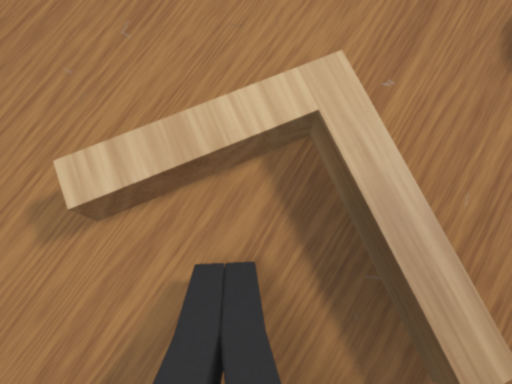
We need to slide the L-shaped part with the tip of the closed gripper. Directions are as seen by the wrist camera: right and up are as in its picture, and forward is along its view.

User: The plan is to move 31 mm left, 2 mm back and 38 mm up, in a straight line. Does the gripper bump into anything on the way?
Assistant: Yes
